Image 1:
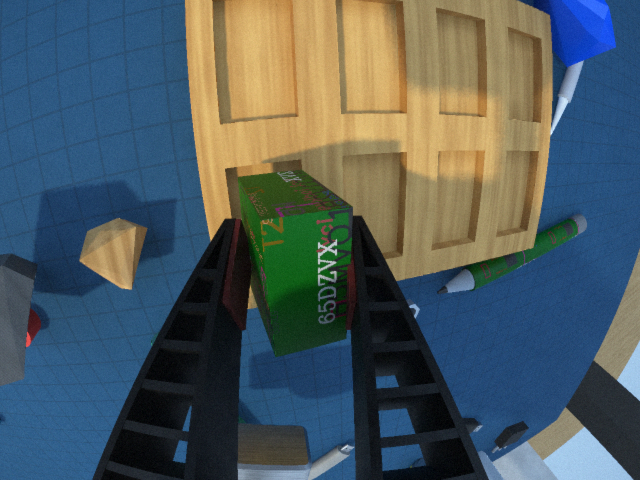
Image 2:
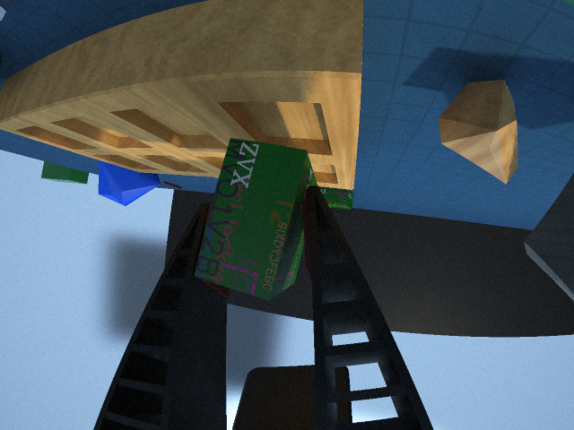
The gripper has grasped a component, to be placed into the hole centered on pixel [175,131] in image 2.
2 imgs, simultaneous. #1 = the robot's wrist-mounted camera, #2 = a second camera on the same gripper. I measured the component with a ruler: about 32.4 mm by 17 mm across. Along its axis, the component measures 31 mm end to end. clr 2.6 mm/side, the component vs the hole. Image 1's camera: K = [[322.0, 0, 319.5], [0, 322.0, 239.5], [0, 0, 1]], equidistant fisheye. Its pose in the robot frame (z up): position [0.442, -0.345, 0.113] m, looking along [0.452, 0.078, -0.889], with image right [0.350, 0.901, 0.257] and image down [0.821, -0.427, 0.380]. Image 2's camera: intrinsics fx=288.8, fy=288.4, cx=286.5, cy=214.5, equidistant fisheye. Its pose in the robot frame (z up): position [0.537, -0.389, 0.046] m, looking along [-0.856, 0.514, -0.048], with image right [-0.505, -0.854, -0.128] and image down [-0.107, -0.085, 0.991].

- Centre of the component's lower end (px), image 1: x=273, y=229
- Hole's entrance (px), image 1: x=375, y=210
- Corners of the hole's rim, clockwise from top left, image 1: x=342, y=155, x=407, y=151, x=402, y=256, x=344, y=266
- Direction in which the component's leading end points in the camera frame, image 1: [-0.36, -0.41, 0.84]
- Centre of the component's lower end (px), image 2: x=281, y=165
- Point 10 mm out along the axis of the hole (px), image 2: x=169, y=162
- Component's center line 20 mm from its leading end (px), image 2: x=263, y=239
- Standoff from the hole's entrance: 8.5 mm
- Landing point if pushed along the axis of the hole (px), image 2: x=286, y=134
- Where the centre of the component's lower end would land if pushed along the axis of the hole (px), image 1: x=270, y=219
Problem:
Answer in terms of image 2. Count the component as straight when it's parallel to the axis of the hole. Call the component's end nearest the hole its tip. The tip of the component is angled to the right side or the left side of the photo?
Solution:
It is angled to the right side.
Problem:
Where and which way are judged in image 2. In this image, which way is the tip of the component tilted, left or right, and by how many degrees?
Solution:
Right, 7 degrees
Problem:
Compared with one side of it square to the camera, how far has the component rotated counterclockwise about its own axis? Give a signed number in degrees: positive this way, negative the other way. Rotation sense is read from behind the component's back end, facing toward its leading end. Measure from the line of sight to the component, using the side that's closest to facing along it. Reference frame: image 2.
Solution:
15
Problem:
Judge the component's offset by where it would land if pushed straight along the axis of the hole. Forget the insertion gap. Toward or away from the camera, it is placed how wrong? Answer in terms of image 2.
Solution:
Too much toward the camera
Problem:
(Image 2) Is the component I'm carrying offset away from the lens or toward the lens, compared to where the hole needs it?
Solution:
It's offset toward the lens.
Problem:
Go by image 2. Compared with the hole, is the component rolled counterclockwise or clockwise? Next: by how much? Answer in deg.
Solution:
2° clockwise
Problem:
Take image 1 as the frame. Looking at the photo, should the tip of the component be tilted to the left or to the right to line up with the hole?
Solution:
To the right.
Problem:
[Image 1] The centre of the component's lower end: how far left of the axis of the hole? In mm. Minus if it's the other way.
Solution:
34.5
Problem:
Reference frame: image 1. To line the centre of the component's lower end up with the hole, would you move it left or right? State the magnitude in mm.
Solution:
34.5 mm right
